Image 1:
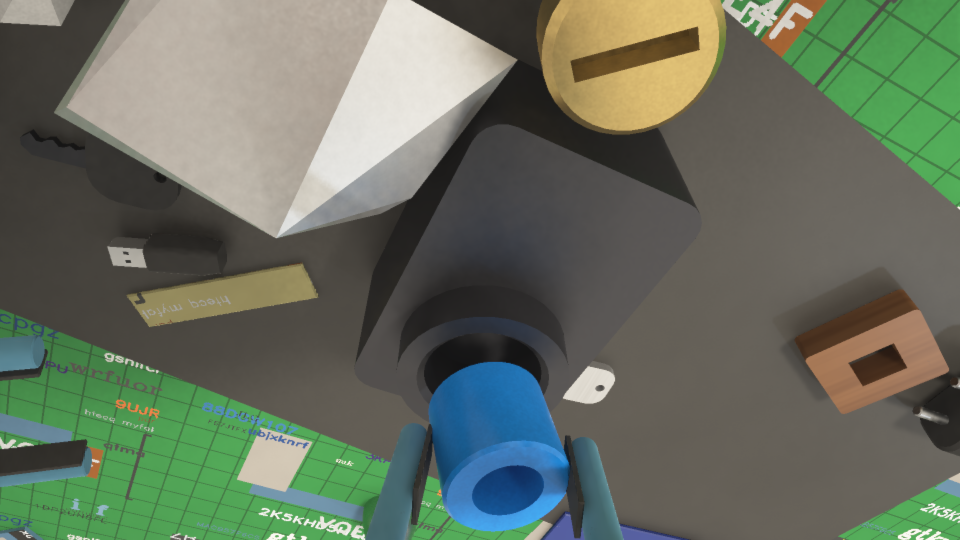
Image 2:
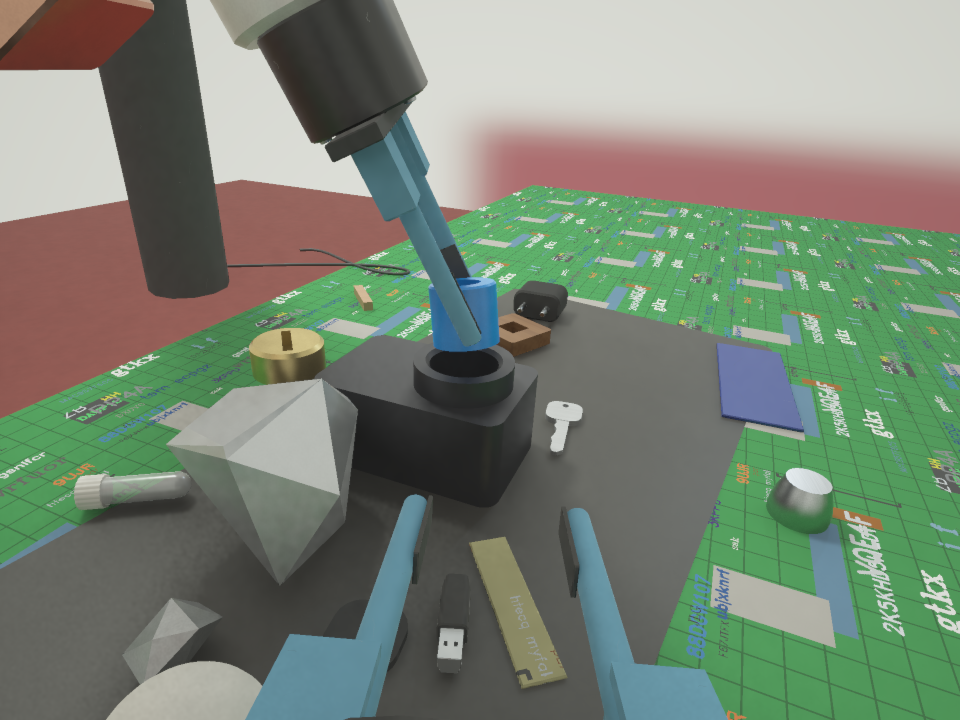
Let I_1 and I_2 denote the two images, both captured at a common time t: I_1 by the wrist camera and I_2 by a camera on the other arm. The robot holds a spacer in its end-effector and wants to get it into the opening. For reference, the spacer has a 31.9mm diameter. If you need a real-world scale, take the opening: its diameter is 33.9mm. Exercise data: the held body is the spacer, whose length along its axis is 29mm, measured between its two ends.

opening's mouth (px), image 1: (482, 380)
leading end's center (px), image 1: (485, 406)
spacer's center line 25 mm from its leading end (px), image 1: (504, 477)
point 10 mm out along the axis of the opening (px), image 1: (483, 408)
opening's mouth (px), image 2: (464, 359)
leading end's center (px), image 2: (466, 342)
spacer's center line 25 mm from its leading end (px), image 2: (462, 291)
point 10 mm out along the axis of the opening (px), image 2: (465, 340)
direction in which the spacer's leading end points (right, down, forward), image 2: [0.07, 0.96, 0.28]
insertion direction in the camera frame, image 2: [-0.05, 0.90, 0.44]
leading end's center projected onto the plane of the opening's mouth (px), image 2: (465, 358)
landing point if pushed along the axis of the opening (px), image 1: (485, 382)
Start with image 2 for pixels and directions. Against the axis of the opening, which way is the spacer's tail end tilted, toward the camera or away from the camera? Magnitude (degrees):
away, 10 degrees
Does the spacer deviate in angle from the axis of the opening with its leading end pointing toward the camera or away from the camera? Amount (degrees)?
toward, 10 degrees
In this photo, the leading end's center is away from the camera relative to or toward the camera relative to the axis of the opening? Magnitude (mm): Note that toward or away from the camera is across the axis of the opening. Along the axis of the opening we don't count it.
away, 0.8 mm
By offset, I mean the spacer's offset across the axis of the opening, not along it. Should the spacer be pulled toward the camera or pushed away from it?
pulled
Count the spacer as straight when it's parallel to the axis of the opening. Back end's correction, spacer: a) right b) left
a
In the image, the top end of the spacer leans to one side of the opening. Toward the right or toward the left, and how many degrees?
Toward the left, 6°
